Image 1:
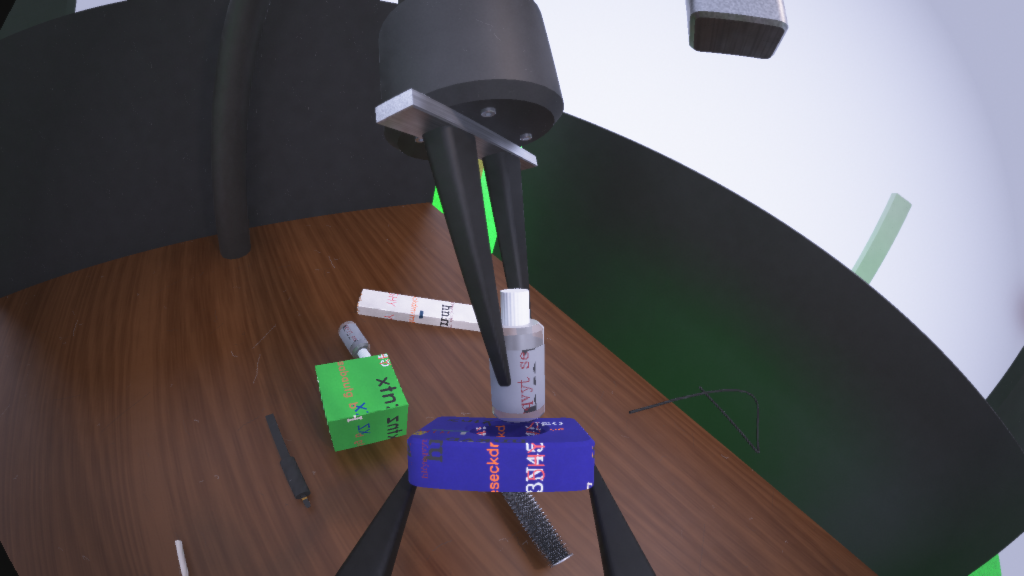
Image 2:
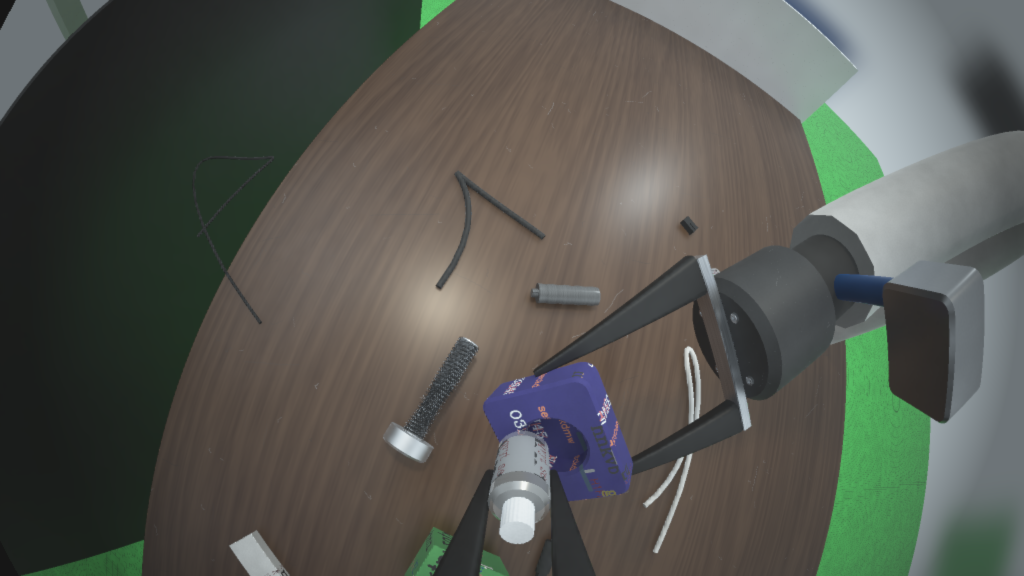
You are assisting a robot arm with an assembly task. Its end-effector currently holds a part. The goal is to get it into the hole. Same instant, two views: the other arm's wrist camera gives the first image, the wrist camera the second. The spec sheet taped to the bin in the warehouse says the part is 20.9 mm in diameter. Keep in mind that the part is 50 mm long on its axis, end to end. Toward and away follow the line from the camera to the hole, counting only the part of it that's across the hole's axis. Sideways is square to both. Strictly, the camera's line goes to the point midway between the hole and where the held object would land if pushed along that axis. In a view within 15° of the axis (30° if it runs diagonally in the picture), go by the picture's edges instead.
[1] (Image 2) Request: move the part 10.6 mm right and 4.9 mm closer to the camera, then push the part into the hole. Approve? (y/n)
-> No. Swing the part's tail end 14 degrees left and 12 degrees farther from the camera, pivoting on its leading end. Then make that move, and guide it straight in.
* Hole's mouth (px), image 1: (507, 428)
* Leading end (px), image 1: (518, 414)
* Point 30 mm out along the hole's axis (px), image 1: (507, 348)
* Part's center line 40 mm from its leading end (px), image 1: (515, 317)
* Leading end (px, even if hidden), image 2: (523, 449)
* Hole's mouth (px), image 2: (552, 448)
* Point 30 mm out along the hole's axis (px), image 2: (529, 496)
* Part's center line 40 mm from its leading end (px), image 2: (518, 512)
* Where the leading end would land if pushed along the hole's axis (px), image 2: (526, 444)
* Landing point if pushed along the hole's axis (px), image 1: (518, 423)

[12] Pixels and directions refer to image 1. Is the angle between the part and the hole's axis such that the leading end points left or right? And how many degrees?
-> Right, 2 degrees

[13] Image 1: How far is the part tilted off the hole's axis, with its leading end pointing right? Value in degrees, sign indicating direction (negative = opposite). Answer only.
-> 2
